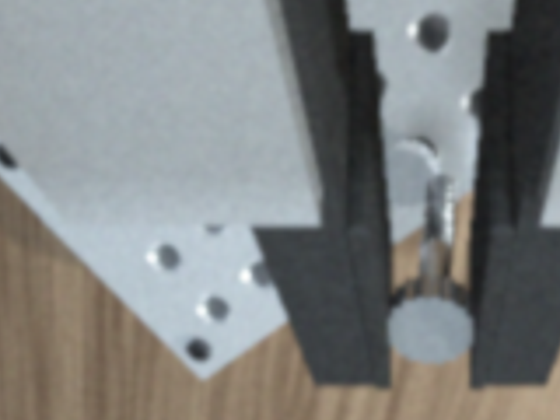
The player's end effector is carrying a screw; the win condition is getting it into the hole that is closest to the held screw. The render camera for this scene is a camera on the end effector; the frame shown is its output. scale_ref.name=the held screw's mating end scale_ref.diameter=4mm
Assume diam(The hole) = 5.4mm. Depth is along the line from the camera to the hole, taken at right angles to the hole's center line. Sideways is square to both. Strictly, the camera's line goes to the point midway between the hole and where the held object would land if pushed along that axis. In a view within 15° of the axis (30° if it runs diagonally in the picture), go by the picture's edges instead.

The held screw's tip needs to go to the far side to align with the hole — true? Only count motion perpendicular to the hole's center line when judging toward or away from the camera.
no
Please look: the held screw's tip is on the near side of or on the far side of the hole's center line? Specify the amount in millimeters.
1 mm to the far side
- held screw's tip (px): (442,186)
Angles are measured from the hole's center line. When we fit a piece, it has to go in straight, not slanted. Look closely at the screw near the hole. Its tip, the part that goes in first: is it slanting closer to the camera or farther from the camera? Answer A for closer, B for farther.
A
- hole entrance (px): (483,106)
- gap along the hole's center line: 33 mm
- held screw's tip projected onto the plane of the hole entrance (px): (480,111)
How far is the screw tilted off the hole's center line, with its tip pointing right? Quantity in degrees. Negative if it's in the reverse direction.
-12
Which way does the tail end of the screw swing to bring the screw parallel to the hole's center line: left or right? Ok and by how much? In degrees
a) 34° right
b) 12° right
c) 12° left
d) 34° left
c
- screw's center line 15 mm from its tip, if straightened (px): (417,232)
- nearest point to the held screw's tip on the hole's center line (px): (444,179)
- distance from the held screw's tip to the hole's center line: 1 mm
